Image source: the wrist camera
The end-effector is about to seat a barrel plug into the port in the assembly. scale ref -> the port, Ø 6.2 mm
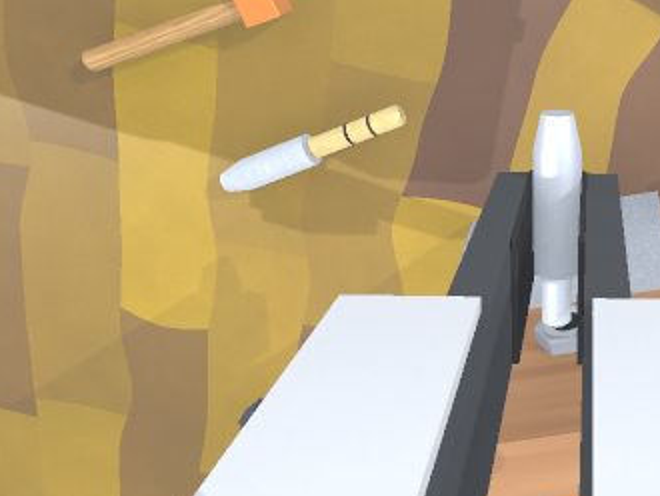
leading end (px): (556, 322)
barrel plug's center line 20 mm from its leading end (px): (557, 224)
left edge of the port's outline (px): (551, 325)
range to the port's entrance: 14.1 cm
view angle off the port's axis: 57°
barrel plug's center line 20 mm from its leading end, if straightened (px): (535, 229)
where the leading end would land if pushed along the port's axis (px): (558, 329)
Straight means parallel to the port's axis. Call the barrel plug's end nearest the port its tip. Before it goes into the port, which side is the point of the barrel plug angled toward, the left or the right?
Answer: It's angled toward the left.
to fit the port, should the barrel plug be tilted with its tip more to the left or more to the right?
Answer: right
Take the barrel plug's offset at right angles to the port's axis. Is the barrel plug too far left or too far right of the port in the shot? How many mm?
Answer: Left, 2 mm
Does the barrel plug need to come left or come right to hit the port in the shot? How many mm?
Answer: Right, 2 mm
